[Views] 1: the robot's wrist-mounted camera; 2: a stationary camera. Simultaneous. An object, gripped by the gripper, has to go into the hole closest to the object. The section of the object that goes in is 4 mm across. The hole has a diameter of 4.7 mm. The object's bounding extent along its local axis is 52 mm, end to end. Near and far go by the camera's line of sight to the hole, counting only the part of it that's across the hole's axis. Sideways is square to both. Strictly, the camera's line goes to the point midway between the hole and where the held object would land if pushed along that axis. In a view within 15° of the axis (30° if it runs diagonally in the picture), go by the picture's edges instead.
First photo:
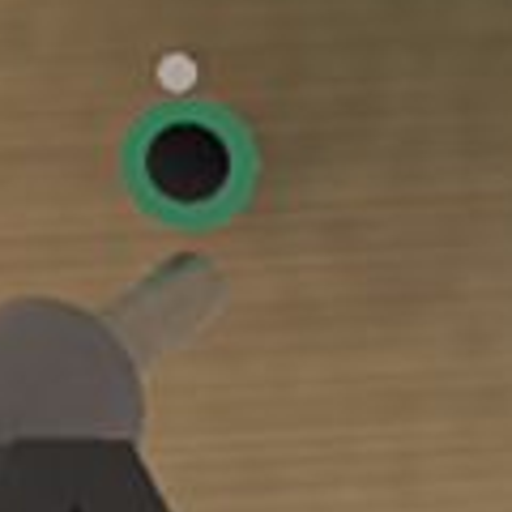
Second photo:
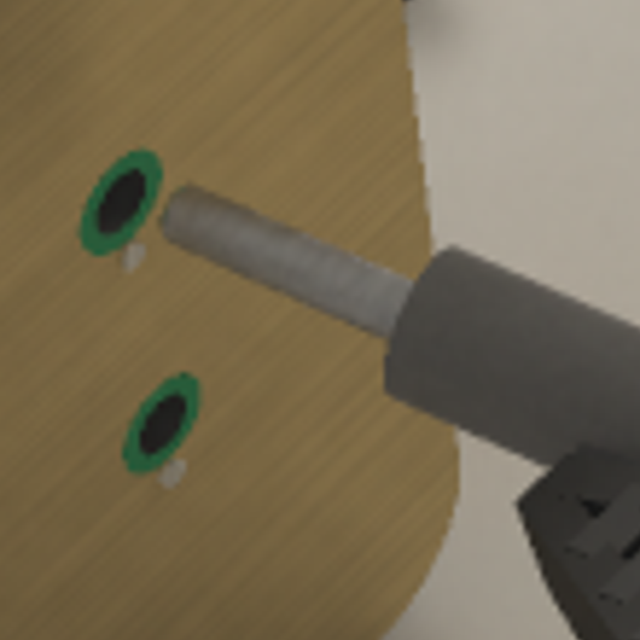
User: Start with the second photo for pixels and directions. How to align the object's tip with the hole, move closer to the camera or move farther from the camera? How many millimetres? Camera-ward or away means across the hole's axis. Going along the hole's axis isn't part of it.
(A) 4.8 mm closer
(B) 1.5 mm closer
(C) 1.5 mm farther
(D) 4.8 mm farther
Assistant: D

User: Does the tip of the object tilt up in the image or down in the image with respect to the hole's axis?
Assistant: Down

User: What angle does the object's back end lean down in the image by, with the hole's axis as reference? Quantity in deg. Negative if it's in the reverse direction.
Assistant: -8

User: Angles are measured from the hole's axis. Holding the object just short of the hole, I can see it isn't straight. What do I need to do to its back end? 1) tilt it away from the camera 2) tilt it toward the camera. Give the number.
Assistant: 2

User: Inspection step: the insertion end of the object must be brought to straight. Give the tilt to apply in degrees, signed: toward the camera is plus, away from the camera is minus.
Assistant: -8°
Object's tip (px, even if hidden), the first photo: (194, 285)
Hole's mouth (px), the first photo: (187, 162)
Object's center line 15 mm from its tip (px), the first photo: (70, 379)
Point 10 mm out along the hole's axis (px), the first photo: (147, 221)
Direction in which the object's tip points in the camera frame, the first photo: [0.19, -0.14, 0.97]
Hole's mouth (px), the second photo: (120, 202)
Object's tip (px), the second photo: (172, 209)
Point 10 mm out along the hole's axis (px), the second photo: (238, 277)
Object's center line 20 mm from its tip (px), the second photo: (453, 335)
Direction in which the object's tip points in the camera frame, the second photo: [-0.85, -0.34, 0.40]
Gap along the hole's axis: 6.2 mm
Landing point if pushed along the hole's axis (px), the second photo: (99, 163)
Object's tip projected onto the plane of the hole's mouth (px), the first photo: (217, 246)

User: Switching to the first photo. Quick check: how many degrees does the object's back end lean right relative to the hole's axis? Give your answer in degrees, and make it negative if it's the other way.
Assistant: -11

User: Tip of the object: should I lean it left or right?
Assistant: Left.

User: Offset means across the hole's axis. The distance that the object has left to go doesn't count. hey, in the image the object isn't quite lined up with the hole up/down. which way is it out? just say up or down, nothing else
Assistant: down

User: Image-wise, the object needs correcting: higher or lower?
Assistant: Higher
